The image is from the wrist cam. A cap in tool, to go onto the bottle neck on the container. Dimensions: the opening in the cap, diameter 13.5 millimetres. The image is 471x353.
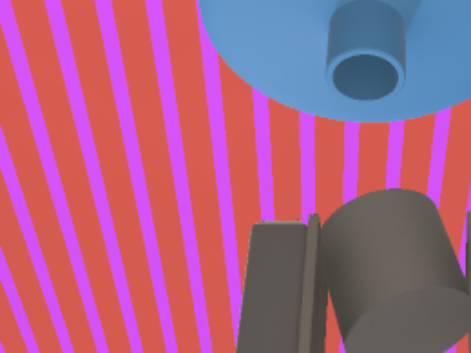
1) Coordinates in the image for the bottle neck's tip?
[365, 78]
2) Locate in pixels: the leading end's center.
[377, 229]
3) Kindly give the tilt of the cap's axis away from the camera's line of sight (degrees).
54.2°
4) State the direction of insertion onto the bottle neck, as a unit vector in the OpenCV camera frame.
[0.00, -0.68, 0.73]
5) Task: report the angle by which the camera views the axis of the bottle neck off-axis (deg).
45.5°
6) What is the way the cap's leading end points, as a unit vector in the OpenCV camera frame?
[-0.27, -0.64, 0.72]
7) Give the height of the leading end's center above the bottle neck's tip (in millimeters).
31.1 mm
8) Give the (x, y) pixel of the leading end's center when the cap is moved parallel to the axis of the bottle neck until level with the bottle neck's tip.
[380, 69]
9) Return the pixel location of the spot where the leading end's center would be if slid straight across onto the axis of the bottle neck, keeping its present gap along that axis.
[360, 238]
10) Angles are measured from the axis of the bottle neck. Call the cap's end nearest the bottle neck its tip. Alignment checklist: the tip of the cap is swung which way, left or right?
left
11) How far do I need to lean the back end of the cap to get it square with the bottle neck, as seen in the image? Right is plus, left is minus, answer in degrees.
-15.9°
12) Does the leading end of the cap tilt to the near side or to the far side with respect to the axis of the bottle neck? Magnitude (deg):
far side, 1.5°
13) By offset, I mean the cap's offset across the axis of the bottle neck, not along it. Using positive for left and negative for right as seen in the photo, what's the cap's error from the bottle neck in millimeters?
-2.4 mm
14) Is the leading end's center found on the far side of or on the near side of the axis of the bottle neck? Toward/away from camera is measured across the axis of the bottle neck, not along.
near side
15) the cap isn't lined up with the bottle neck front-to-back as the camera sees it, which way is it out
forward, toward the camera
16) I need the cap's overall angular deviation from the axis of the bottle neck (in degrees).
16.0°
